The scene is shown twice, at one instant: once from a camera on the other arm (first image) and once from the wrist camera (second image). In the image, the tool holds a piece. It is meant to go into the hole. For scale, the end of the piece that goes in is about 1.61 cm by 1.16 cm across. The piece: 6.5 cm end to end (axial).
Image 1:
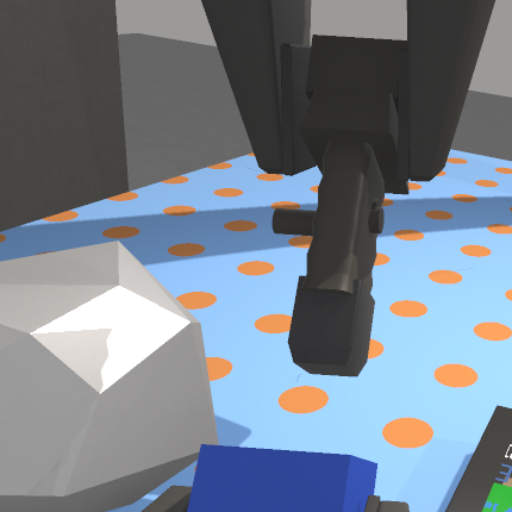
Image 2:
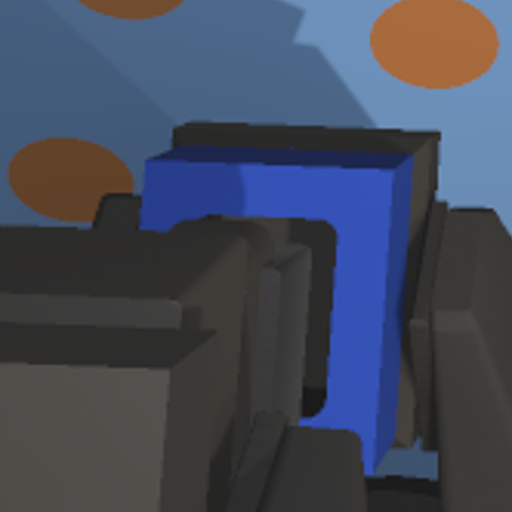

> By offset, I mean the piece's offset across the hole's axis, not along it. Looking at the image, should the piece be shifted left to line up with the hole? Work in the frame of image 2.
Yes
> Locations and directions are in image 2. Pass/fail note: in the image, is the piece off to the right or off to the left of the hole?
Off to the right
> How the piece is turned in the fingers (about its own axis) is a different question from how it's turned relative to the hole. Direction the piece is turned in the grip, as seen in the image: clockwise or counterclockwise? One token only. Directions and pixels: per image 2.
counterclockwise
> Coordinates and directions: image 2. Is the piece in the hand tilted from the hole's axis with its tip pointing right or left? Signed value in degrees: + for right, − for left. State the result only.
0
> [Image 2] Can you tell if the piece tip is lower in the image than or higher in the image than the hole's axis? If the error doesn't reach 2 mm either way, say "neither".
neither
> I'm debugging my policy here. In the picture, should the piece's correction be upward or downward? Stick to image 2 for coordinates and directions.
Downward
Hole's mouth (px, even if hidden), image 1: (298, 454)
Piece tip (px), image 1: (326, 370)
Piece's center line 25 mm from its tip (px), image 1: (346, 241)
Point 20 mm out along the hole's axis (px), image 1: (316, 341)
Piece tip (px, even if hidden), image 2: (246, 331)
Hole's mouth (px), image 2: (258, 316)
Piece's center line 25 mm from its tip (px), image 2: (166, 400)
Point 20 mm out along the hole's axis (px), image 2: (204, 362)
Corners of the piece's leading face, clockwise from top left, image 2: (198, 253), (305, 257), (294, 409), (186, 405)
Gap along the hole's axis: 0.015 m
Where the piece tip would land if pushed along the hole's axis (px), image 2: (283, 298)
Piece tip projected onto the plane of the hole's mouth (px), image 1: (313, 456)
